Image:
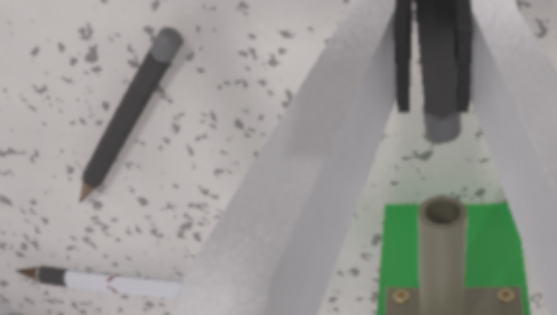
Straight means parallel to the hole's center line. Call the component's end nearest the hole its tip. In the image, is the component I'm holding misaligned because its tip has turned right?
Yes

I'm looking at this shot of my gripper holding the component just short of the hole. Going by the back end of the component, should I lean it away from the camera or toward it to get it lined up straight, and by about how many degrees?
Away from the camera, 12°

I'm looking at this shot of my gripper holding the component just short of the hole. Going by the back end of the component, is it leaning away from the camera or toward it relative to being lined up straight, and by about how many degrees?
Toward the camera, 12°
